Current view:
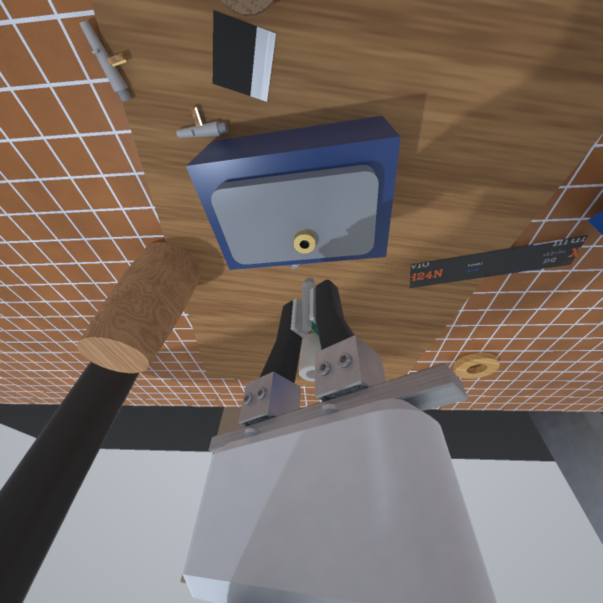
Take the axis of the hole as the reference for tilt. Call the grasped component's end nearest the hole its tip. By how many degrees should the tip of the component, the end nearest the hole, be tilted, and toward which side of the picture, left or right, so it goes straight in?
2° to the left

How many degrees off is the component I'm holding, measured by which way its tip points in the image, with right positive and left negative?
2°

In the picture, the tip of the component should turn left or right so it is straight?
left

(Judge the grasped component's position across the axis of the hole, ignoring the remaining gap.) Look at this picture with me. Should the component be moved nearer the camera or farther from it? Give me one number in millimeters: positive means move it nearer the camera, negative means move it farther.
+7.6 mm

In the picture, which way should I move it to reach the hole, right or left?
left

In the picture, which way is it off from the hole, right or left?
right
